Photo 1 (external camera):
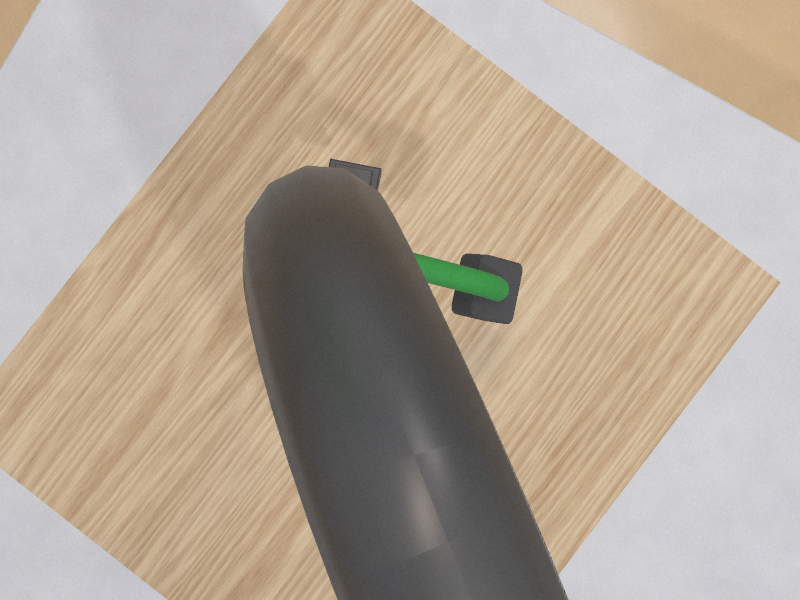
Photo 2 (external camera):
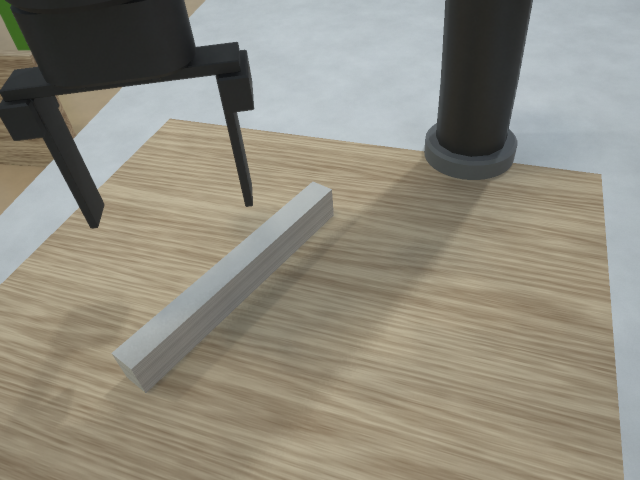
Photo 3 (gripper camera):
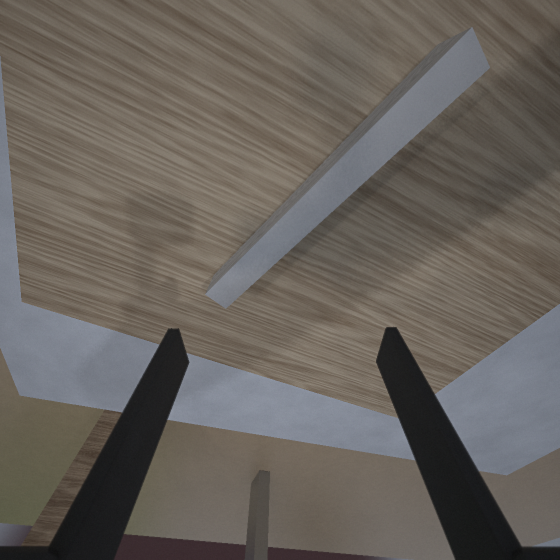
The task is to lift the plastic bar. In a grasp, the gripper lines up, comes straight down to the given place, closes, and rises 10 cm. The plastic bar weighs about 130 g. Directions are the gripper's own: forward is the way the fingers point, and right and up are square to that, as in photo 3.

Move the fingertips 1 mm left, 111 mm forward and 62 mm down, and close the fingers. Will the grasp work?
No

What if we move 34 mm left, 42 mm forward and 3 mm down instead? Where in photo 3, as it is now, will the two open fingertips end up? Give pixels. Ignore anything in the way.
(152, 295) and (297, 294)

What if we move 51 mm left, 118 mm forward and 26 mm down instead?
(178, 267) and (273, 266)

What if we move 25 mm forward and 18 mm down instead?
(206, 332) and (357, 331)

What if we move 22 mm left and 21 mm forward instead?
(156, 314) and (322, 313)
